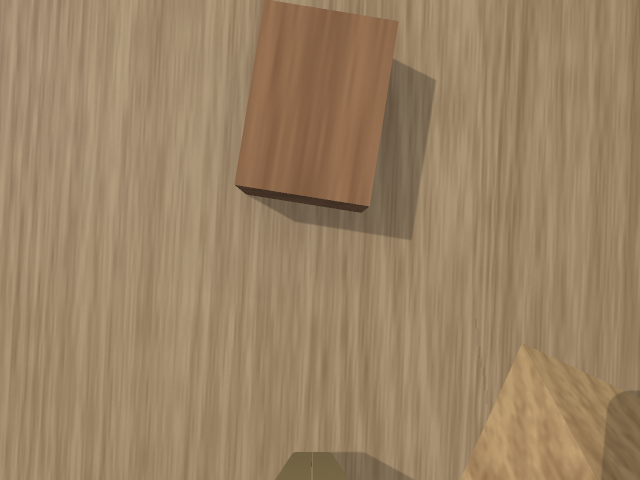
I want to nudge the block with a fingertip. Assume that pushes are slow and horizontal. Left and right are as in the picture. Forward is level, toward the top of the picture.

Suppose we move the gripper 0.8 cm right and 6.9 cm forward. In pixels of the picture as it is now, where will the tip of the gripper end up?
[345, 184]

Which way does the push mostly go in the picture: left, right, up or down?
up

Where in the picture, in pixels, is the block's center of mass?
[316, 114]

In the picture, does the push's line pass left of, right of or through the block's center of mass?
Right of it

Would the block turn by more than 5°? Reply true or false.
true

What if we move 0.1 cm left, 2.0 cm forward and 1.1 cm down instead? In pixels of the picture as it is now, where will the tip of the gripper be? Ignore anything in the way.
[309, 369]
